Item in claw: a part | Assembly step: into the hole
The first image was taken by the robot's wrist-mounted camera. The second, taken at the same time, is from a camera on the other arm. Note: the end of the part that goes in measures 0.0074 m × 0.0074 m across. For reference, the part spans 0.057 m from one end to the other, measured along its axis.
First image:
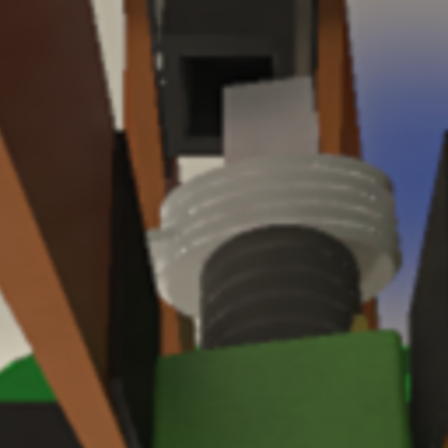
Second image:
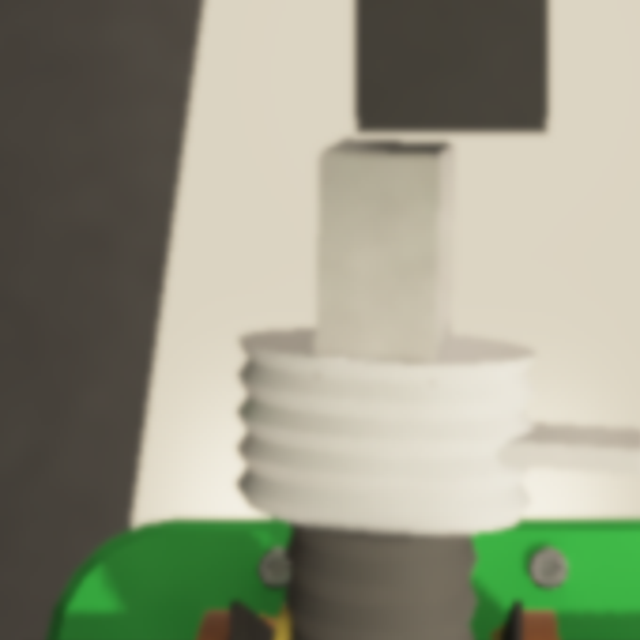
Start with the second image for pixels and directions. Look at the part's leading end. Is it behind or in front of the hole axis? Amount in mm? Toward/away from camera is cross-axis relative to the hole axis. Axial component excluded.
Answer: 1 mm in front
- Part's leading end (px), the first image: [273, 119]
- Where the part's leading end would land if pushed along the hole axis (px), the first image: [273, 110]
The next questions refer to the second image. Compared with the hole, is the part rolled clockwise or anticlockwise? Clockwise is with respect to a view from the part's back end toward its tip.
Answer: Anticlockwise
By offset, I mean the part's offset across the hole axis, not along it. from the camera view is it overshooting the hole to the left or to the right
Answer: to the left
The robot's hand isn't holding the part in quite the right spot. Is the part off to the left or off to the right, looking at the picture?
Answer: It's off to the left.
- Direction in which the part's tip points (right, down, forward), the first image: [-0.03, -0.75, 0.66]
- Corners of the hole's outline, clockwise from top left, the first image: [182, 56], [273, 56], [274, 138], [187, 138]
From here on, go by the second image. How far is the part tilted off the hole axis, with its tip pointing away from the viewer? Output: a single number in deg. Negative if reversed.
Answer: 0
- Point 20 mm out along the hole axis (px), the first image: [222, 235]
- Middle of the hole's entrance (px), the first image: [229, 98]
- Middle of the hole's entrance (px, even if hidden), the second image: [451, 123]
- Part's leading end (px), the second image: [389, 146]
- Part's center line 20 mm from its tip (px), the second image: [382, 461]
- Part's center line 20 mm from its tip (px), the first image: [279, 257]
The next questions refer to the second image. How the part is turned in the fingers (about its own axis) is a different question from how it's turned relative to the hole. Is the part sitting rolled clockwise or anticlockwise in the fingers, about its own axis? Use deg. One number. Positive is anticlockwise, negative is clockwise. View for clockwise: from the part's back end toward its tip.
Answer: 7
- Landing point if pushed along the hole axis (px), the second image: [389, 125]
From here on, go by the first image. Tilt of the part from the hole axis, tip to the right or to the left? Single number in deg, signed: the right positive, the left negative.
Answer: -1
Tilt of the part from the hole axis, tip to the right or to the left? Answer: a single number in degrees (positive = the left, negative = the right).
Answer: 1
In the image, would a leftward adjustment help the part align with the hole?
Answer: Yes
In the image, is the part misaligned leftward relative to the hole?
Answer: No
